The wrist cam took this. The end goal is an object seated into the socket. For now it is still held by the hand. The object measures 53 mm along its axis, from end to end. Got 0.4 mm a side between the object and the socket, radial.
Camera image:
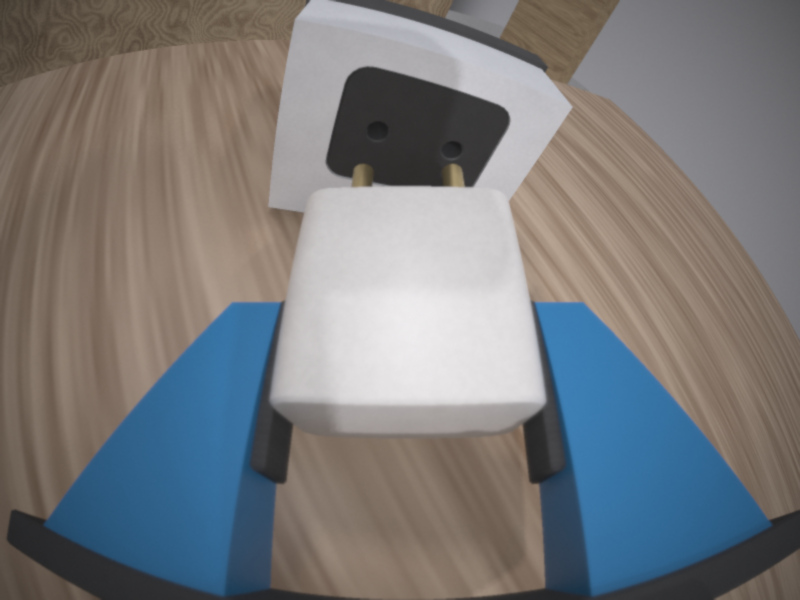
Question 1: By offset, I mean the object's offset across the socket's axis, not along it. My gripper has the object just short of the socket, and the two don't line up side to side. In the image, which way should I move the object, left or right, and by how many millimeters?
Right, 3 mm

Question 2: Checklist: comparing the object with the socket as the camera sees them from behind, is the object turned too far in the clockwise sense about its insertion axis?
No

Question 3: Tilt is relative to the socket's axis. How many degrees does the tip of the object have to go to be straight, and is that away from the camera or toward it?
2°, away from the camera

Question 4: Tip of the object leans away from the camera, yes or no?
No

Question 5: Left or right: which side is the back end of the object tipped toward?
Left

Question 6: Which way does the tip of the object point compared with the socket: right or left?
Right

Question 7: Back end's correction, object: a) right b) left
a
